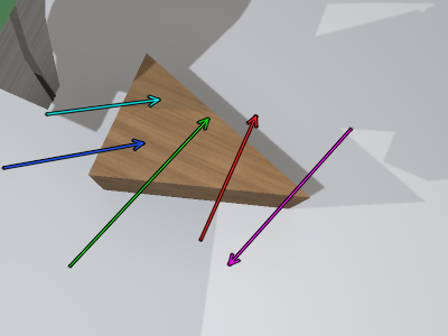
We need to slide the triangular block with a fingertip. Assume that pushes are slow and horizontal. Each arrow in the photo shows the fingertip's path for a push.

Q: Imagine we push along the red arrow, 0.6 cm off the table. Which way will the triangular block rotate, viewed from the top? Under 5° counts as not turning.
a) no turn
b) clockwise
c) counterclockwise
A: c
